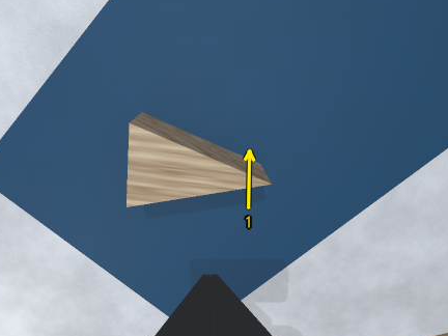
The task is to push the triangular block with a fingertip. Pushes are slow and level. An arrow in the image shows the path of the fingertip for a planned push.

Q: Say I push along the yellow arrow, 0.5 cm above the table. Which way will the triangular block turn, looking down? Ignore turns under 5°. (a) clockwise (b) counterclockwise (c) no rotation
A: b
